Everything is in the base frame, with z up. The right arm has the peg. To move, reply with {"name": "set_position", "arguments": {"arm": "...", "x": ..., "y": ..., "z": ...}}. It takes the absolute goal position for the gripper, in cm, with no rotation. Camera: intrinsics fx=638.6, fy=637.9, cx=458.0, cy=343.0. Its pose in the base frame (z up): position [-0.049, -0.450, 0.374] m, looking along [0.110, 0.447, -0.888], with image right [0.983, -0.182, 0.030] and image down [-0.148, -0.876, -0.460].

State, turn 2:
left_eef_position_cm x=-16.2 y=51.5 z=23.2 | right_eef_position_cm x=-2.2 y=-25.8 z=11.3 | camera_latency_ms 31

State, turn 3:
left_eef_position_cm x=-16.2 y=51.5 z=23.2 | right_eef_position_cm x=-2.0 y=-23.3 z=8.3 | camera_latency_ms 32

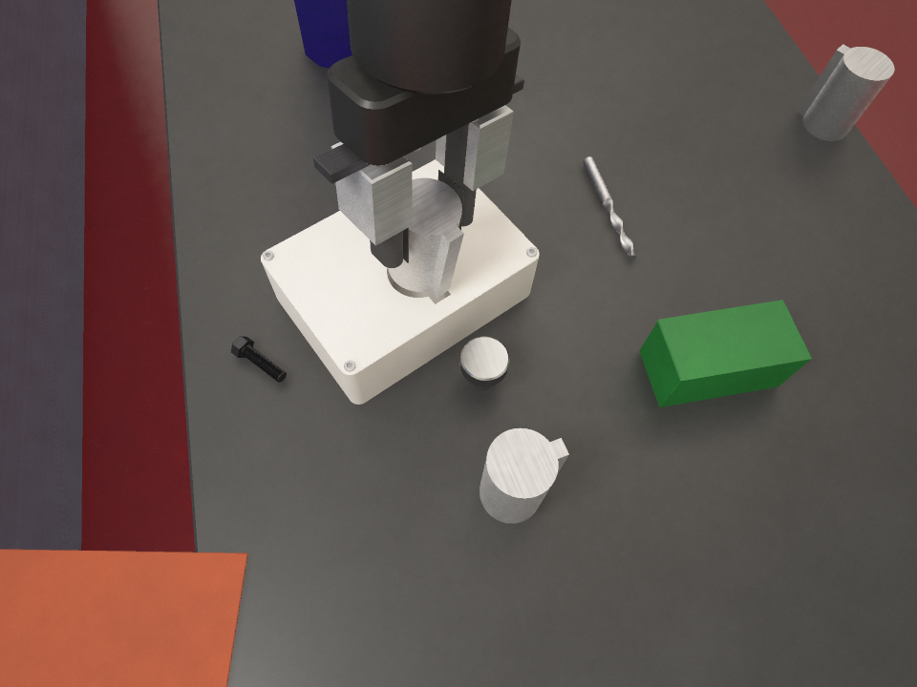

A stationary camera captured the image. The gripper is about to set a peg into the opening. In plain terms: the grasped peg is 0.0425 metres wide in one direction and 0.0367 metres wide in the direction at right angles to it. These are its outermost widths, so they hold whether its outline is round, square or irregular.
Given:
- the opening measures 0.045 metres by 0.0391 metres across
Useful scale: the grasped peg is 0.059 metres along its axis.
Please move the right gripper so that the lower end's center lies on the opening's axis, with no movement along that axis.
{"name": "set_position", "arguments": {"arm": "right", "x": -2.0, "y": -23.3, "z": 8.3}}
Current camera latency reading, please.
32 ms
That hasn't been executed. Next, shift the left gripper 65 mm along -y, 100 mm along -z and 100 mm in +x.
{"name": "set_position", "arguments": {"arm": "left", "x": -6.2, "y": 45.0, "z": 13.2}}
